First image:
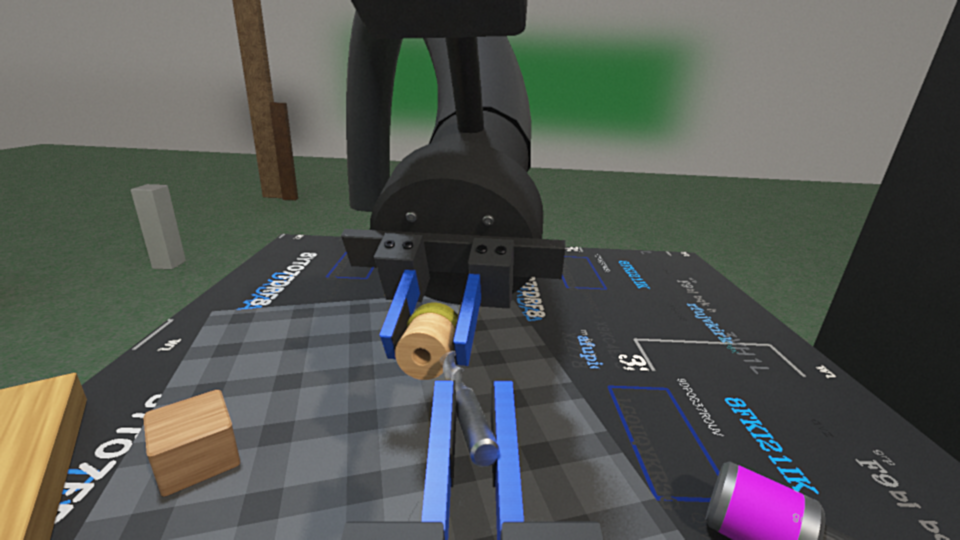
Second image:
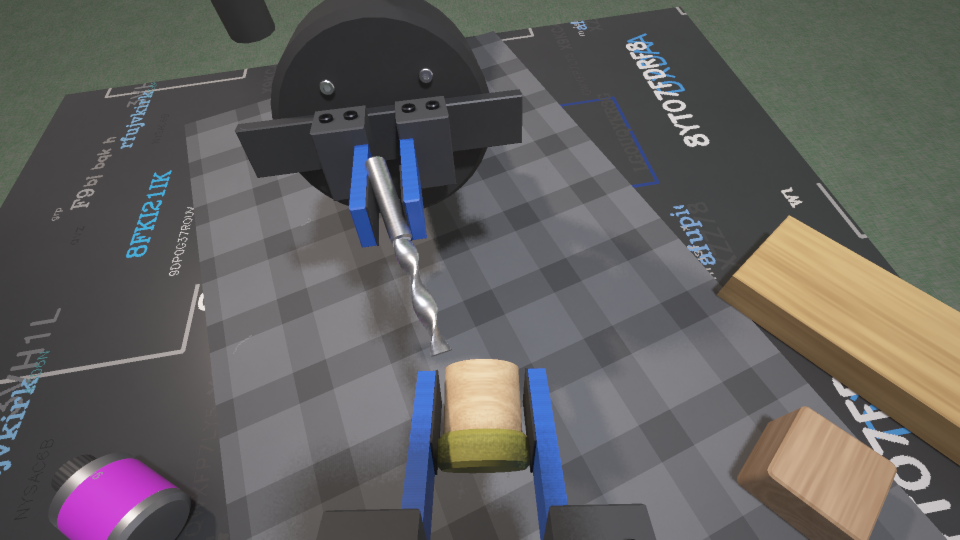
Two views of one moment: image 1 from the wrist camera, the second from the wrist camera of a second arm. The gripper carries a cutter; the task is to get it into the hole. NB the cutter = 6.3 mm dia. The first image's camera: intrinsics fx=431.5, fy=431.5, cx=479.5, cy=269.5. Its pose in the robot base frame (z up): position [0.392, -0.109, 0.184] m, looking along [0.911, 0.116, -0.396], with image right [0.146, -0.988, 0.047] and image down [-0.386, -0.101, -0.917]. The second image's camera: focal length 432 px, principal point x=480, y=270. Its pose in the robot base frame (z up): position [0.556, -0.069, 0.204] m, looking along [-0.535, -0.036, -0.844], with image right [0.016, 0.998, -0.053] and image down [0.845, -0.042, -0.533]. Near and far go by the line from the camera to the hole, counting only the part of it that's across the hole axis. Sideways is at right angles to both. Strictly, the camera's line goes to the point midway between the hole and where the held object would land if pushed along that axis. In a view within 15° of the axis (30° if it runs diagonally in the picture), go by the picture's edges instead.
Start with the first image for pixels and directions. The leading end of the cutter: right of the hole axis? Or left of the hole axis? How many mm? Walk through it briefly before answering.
Leading end at x=447, y=356, hole at x=421, y=356
Gap along the axis ≈ 3.8 mm
Pushed straight in, it lands at x=449, y=351
Its miss has a component of 23.4 px right
Scale that way ≈ 2.82 px/mm
Offset = 23.4 / 2.82 = 8.3 mm
=> right, 8.3 mm
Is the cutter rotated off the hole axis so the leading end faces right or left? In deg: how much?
left, 14 degrees
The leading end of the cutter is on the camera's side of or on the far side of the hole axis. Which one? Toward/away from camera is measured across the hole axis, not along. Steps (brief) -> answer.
The first image: leading end at x=447, y=356, hole at x=421, y=356
The second image: leading end at x=441, y=353, hole at x=481, y=370
Let g be the gap along the axis, d the offset away from the first image's camera, and s the offset to the right in the first image
s ≈ 8.3 mm
In the first image it looks -4.0 mm out along the axis: 0.57 g + 0.82 d - 0.04 s = -4.0
In the second image it looks 4.5 mm out along the axis: 0.96 g - 0.25 d - 0.11 s = 4.5
Solving: g = 3.8 mm, d = -7.1 mm
=> camera's side
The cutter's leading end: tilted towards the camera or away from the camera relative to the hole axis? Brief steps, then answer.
Leading end at x=447, y=356
50 mm back along its center line: x=475, y=429
If it were straight, that would be at x=402, y=466
The difference has a component of 52.4 px towards the camera
At about 3.36 px/mm, that's 52.4 / 3.36 = 15.6 mm
Its rear end leans asin(15.6 / 50) = 18° that way, so its leading end points away from the camera
=> away
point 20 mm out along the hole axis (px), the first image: x=404, y=389
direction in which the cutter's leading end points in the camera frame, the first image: [-0.20, -0.14, 0.97]
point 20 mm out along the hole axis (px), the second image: x=480, y=301
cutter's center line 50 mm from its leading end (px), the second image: x=384, y=191
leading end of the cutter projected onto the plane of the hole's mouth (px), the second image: x=441, y=367
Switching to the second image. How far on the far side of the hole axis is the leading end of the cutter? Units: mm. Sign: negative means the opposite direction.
-2.8
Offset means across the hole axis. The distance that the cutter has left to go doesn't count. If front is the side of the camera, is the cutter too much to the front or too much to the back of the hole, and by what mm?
Too much to the front, 2.8 mm.
